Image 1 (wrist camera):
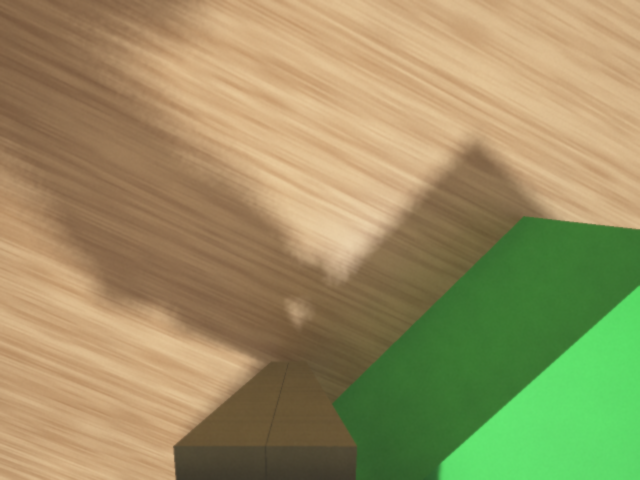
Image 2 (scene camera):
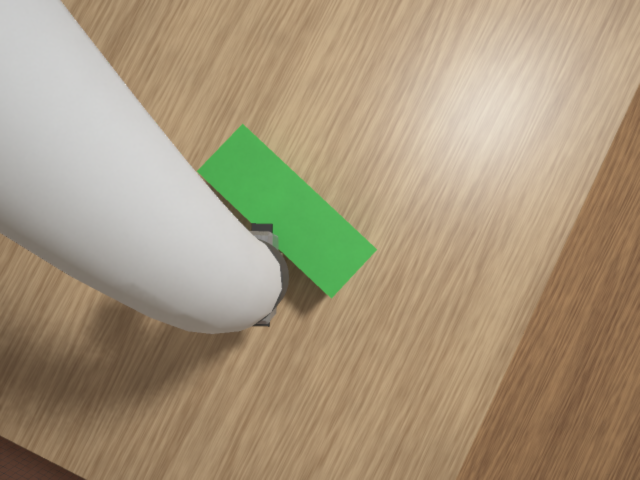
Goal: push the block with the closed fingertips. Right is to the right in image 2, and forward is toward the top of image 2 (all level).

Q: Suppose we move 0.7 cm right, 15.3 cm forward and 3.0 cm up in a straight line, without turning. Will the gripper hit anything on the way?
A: Yes
